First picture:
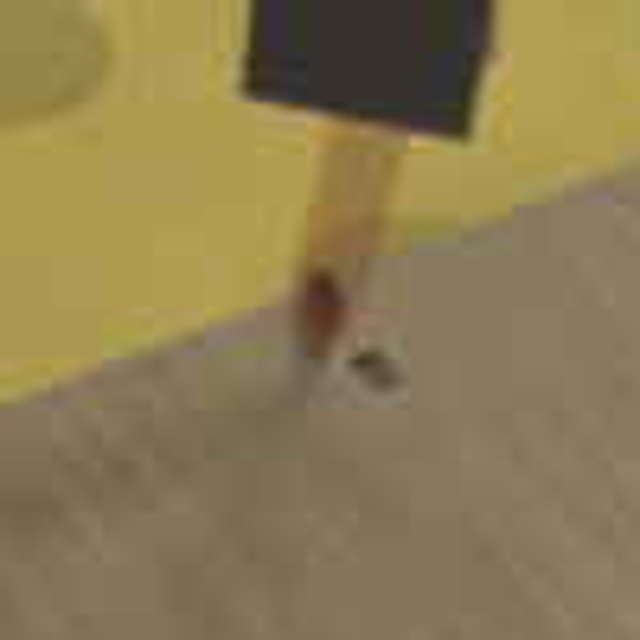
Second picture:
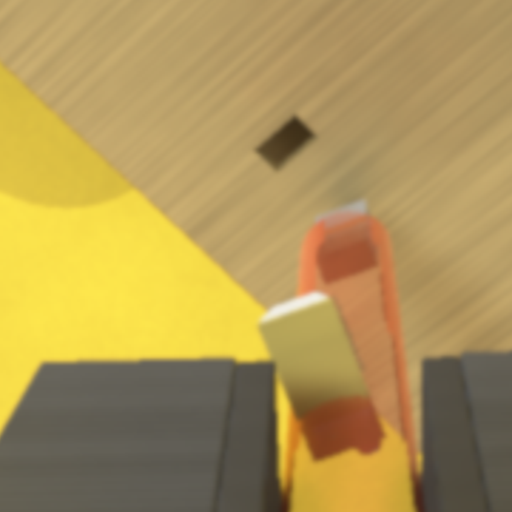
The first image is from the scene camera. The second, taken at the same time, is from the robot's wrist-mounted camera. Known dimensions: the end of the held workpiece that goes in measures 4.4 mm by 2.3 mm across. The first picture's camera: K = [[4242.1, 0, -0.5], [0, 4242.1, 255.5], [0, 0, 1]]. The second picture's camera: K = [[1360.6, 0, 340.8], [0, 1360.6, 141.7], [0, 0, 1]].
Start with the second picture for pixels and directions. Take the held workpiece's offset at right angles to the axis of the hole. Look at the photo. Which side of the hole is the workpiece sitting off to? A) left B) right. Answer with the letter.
B

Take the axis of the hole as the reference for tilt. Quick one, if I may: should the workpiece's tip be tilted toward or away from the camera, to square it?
Toward

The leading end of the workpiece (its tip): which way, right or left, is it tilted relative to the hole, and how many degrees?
Left, 1.8°

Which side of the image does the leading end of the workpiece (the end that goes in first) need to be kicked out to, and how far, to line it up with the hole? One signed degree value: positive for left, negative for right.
-1.8°

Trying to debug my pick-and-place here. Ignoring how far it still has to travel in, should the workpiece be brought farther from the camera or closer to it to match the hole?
Closer

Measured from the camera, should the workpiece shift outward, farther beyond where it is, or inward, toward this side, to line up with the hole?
Inward

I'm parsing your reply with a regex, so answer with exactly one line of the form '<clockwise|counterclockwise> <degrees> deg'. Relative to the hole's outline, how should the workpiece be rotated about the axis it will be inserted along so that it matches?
counterclockwise 22.4 deg

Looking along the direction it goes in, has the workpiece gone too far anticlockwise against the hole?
No

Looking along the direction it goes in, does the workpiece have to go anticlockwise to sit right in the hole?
Yes
